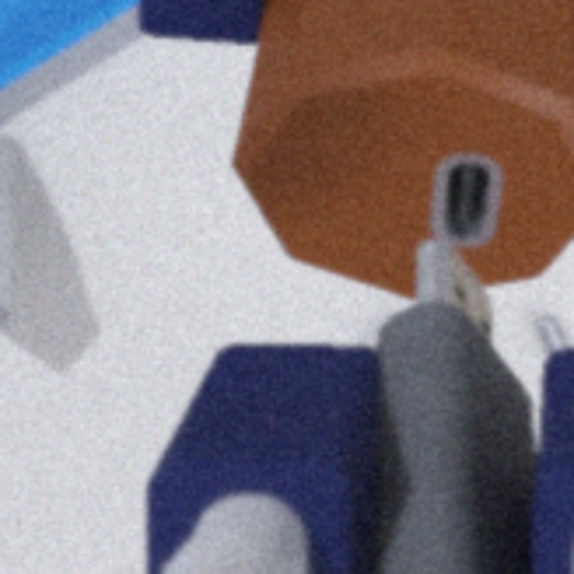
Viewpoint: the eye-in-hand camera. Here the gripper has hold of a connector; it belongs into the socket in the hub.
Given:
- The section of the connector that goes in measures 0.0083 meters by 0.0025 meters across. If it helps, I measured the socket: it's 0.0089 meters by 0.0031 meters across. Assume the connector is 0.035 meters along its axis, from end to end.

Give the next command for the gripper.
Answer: Swing the connector's rear end 5.0° to the left and 2.7° further from the camera, pivoting on its tip. Twist it 30.6° clockwise, as seen from its rear end. Move the connector 5.5 mm further from the camera. Then guide it straight in.
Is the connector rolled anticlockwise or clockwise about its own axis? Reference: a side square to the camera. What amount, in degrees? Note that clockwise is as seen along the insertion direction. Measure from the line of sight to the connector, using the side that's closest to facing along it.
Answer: anticlockwise, 25.5°
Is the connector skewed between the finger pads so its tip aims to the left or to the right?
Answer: left
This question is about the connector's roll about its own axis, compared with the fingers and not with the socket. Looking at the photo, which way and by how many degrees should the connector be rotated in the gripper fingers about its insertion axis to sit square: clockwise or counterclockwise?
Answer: clockwise, 24.7°
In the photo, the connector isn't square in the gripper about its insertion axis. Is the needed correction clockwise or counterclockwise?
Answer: Clockwise
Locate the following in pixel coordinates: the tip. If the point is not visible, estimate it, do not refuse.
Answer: [454, 274]
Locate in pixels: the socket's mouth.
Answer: [466, 201]
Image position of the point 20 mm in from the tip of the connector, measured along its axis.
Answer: [461, 561]
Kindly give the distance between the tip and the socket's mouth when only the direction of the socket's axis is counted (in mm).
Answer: 10.4 mm
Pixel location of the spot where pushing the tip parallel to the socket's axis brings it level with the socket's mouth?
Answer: [464, 151]
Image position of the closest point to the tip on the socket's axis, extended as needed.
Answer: [456, 324]
